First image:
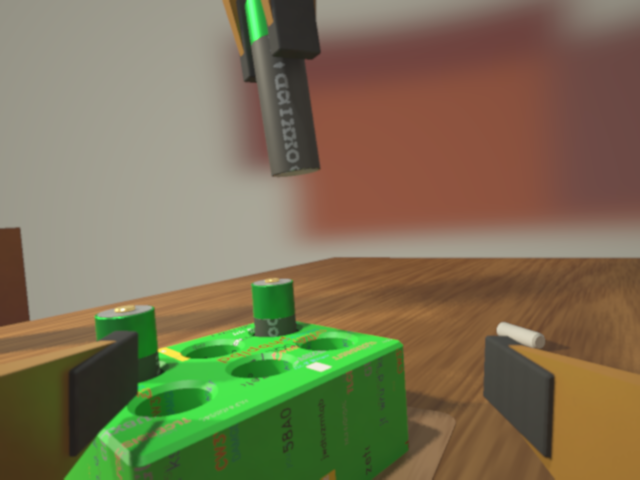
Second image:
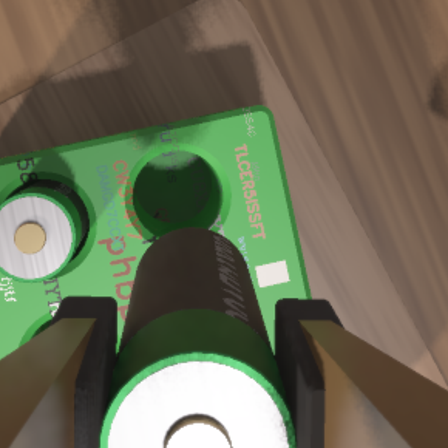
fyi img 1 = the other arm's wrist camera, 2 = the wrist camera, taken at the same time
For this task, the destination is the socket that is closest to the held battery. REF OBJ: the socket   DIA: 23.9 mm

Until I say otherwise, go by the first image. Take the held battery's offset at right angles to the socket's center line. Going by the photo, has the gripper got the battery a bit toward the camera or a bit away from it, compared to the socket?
A bit toward the camera, 5 mm.
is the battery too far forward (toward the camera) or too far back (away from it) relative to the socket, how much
too far forward, 5 mm
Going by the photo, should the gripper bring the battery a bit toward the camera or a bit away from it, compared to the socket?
A bit away from the camera, 5 mm.
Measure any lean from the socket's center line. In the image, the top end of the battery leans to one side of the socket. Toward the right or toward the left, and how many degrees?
Toward the left, 4.6°
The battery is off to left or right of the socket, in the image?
Left
